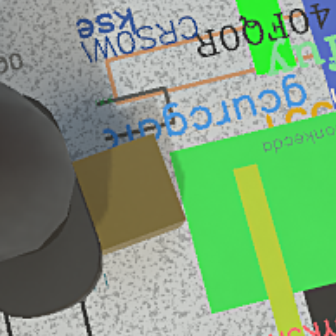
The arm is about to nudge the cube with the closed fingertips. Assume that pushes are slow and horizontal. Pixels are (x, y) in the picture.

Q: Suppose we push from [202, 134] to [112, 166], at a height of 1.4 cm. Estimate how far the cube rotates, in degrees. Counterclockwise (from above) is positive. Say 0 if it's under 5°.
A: 31
